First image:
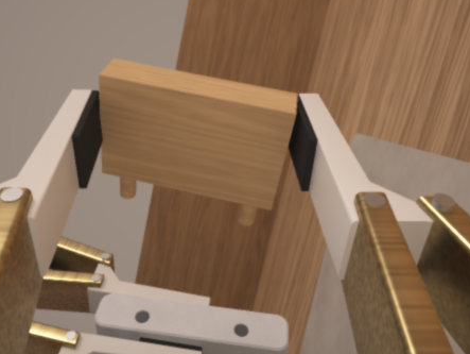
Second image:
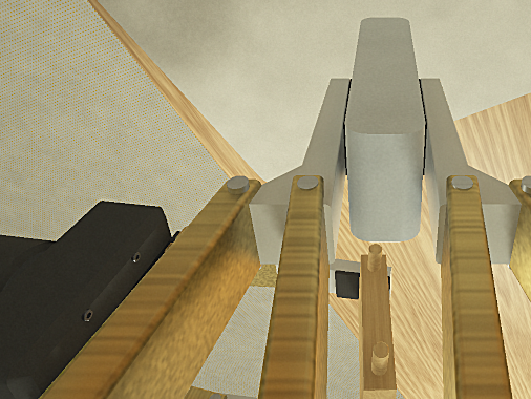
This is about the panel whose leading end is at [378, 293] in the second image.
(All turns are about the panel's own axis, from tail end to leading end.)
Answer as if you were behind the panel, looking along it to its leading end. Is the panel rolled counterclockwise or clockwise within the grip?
clockwise
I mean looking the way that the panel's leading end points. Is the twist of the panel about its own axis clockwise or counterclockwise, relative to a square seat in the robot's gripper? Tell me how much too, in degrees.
clockwise, 12 deg
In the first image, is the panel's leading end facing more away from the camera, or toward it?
away
